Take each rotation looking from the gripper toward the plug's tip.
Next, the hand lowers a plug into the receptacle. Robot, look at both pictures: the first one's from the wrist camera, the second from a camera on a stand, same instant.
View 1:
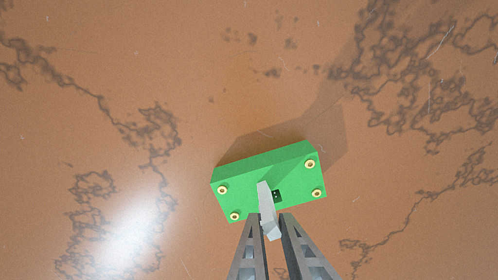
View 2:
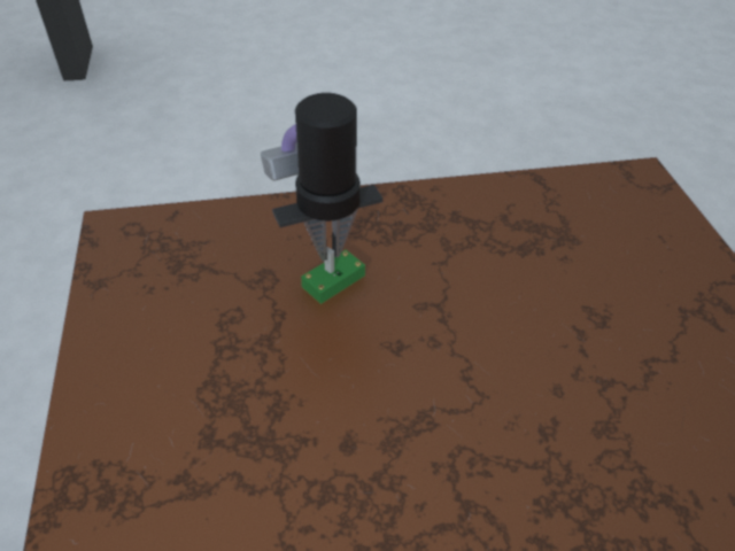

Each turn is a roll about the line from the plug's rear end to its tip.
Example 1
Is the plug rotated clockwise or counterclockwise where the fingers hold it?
counterclockwise
